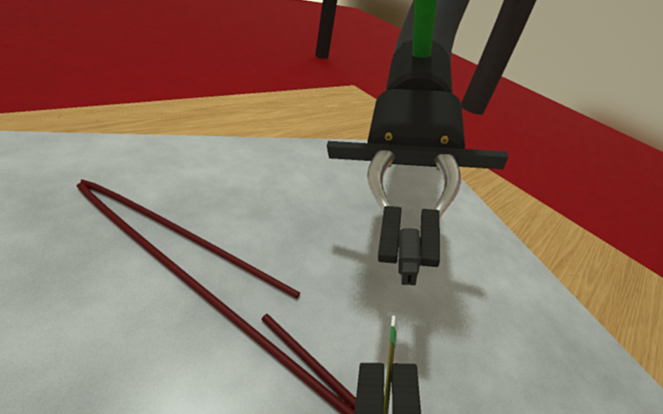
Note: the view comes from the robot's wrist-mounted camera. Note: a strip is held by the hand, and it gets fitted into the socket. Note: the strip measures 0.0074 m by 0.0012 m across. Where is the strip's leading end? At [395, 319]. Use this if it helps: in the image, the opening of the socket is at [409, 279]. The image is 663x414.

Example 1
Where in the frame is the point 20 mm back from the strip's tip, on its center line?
[389, 373]
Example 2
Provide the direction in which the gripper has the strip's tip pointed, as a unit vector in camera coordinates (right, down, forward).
[0.13, -0.76, 0.64]
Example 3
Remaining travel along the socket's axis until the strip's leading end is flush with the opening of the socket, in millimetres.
20 mm
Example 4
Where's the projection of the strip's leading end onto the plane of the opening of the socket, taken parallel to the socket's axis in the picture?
[395, 274]
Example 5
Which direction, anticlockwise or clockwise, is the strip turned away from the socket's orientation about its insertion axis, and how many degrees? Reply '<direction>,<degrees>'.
anticlockwise,10
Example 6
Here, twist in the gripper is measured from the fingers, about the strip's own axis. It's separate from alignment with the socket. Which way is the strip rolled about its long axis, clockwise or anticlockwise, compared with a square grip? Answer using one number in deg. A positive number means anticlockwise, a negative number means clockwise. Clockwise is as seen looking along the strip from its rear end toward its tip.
10
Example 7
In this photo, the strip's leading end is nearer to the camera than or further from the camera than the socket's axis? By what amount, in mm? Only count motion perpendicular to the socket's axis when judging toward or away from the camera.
nearer, 4 mm
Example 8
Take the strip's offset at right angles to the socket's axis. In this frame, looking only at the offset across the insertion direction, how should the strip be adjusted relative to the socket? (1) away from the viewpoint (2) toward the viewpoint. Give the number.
1
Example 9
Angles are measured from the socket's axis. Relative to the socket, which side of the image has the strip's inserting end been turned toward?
Right
